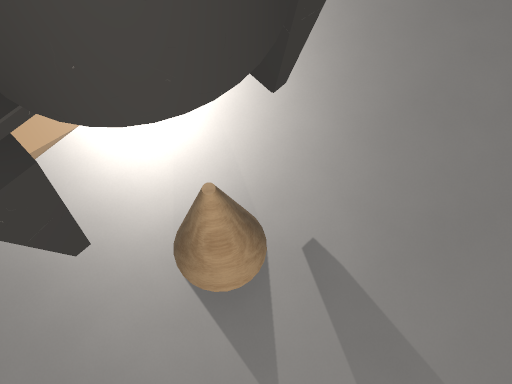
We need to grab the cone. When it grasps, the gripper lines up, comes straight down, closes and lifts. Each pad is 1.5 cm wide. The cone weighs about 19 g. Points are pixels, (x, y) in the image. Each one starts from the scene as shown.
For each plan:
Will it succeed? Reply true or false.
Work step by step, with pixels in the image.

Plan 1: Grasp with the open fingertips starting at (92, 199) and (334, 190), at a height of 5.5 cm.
Way in: clear.
The fingers overlap it by 0.7 cm from their tips.
Width at the pads: 0.8 cm
Once gripped, the pads press on it about 15° from head-on.
Weight: about 19 g
Center of mass: (217, 232), 0.0 cm horizontally from the middle of where it's gripped
The pads can hold that.
Answer: true

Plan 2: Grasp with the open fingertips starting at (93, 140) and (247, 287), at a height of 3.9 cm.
Way in: clear.
The fingers overlap it by 1.7 cm from their tips.
They only catch its edge, so the first finger pushes it aside.
Answer: false

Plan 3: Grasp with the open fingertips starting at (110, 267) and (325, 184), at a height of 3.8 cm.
Way in: clear.
The fingers overlap it by 2.3 cm from their tips.
Width at the pads: 1.8 cm
Once gripped, the pads press on it about 15° from head-on.
Weight: about 19 g
Center of mass: (217, 232), 0.3 cm horizontally from the middle of where it's gripped
The pads can hold that.
Answer: true

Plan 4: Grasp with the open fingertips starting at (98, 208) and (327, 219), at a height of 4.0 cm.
Way in: clear.
The fingers overlap it by 2.2 cm from their tips.
Width at the pads: 1.7 cm
Once gripped, the pads press on it about 15° from head-on.
Weight: about 19 g
Center of mass: (217, 232), 0.1 cm horizontally from the middle of where it's gripped
The pads can hold that.
Answer: true

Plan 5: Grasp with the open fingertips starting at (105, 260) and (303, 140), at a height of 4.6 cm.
Way in: clear.
The fingers overlap it by 1.6 cm from their tips.
Width at the pads: 1.3 cm
Once gripped, the pads press on it about 15° from head-on.
Weight: about 19 g
Center of mass: (217, 232), 0.1 cm horizontally from the middle of where it's gripped
The pads can hold that.
Answer: true

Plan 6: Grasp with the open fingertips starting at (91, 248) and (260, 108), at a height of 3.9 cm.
Way in: clear.
Between the pads: nothing. They close 0.5 cm to the side of it.
Answer: false
